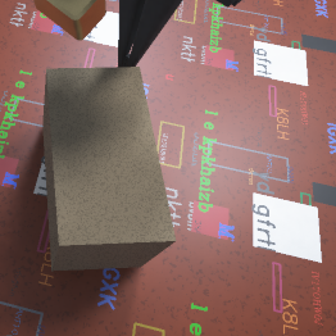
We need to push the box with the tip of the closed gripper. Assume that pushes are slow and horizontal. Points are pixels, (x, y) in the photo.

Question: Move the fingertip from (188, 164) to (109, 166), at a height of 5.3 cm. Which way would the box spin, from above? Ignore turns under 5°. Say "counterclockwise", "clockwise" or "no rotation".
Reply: no rotation
